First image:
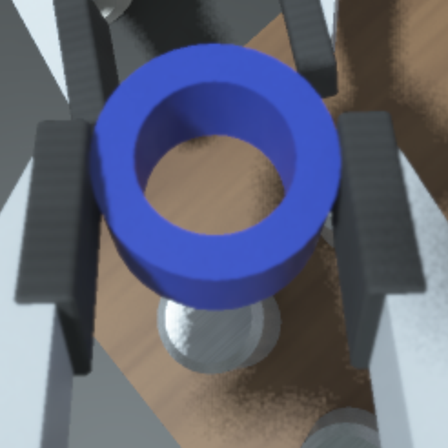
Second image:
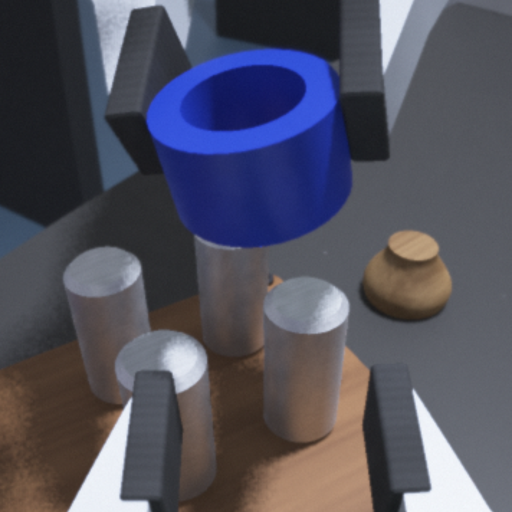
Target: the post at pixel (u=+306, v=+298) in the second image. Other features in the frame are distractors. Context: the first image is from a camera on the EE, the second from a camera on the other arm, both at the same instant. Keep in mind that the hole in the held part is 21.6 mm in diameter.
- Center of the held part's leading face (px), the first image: (215, 201)
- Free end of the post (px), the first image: (208, 317)
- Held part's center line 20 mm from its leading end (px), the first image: (214, 155)
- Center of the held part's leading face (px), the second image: (263, 187)
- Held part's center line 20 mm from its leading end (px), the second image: (242, 96)
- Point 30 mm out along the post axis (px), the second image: (312, 189)
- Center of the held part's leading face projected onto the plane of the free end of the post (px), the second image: (264, 341)
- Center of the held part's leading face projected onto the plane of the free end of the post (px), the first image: (245, 230)

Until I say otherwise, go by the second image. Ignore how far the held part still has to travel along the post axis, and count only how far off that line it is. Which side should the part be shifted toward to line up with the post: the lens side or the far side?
the far side

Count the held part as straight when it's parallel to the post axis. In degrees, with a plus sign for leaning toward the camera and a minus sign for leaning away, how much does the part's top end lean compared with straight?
+7.9°

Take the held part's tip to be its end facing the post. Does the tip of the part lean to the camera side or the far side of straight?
It leans to the far side, by 7.9°.

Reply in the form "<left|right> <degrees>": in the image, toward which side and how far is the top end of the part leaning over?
left 9.7

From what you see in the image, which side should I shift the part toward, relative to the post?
The right
